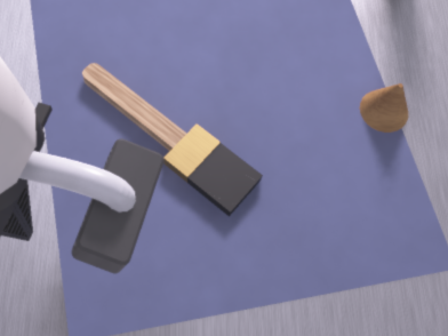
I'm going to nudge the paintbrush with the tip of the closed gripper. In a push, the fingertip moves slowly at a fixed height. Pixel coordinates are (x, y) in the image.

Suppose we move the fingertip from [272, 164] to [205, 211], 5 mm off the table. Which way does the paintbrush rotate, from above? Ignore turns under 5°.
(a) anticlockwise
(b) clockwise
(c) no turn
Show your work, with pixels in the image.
In the image, it goes mostly left.
The center of mass is at [177, 141].
The push's line passes below the center of mass.
Pushing left, below the center of mass, turns it clockwise.
Answer: b
